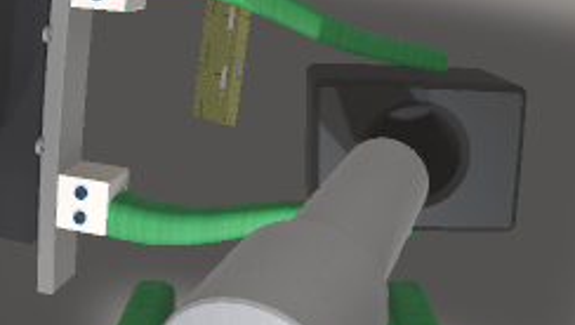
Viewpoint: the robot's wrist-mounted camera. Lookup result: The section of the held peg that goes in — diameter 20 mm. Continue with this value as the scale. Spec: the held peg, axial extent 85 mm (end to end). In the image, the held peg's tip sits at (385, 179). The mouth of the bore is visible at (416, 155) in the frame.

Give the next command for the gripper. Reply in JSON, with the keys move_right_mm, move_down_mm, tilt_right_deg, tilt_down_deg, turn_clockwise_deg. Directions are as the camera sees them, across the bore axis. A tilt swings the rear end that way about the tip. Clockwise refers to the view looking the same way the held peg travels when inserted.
{"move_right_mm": 10.1, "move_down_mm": -1.7, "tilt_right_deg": 20, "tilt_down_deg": -5, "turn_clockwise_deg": 0}
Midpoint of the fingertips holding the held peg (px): (278, 300)
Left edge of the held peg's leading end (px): (347, 174)
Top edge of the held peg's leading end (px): (386, 141)
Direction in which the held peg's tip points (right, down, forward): [0.33, -0.48, 0.81]
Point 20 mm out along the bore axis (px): (431, 174)
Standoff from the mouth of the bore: 18 mm
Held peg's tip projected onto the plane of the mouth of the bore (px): (375, 161)
